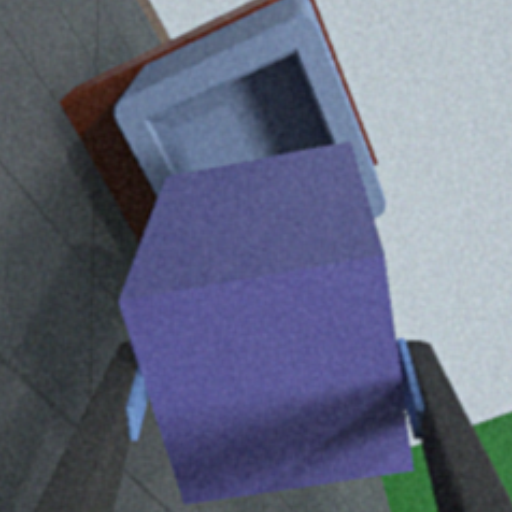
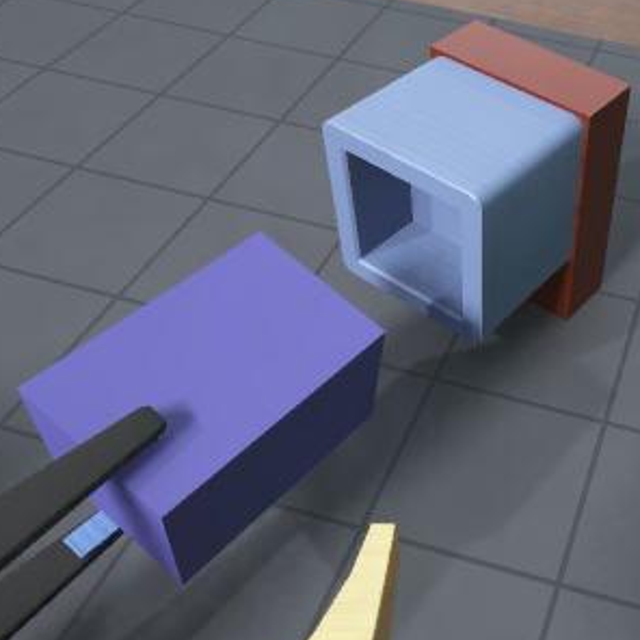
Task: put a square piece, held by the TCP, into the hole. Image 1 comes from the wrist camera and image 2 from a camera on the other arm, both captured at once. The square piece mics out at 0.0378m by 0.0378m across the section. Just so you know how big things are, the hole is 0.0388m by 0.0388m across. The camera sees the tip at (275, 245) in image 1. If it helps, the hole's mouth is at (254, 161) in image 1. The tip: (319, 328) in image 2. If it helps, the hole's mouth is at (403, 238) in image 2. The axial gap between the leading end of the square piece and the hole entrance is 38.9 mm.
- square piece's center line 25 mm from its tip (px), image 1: (275, 296)
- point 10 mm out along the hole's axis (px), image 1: (253, 173)
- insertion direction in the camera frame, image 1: [0.00, -0.50, 0.87]
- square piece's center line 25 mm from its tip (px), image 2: (236, 392)
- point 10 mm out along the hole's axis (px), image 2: (378, 257)
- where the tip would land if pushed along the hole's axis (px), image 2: (426, 245)
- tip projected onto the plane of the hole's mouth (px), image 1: (275, 187)
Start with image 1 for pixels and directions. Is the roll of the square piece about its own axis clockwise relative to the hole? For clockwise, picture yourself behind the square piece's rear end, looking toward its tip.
yes
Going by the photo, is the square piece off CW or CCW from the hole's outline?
It's off 13.2° CW.
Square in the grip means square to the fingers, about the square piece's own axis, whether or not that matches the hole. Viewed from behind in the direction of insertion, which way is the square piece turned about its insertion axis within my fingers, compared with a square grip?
Anticlockwise
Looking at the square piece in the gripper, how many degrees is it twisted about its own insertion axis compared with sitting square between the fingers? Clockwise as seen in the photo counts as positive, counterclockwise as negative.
-10.9°
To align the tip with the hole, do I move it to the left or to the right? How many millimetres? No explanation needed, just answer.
5.6 mm left
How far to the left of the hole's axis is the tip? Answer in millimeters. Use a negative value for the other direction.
-5.6
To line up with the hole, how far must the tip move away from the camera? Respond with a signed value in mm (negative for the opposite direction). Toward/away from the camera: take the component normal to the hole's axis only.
-6.4
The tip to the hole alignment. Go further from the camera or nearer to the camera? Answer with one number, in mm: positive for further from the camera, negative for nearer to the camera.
-6.4
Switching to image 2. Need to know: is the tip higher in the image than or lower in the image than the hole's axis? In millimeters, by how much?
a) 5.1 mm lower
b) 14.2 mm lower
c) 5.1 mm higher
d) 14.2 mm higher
a
